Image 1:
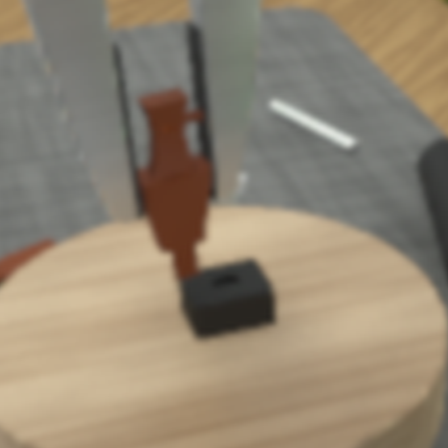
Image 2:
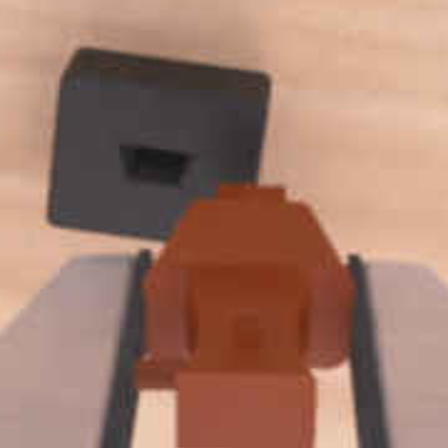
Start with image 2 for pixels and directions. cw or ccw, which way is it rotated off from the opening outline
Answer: ccw
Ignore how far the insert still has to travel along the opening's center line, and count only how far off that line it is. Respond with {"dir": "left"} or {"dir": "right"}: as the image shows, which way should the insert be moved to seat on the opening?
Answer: {"dir": "left"}
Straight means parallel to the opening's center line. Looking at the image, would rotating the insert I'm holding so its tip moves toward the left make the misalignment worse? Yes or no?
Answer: Yes
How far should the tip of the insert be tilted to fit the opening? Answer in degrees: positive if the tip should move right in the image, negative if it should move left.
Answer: +2°
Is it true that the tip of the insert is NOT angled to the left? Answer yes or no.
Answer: no
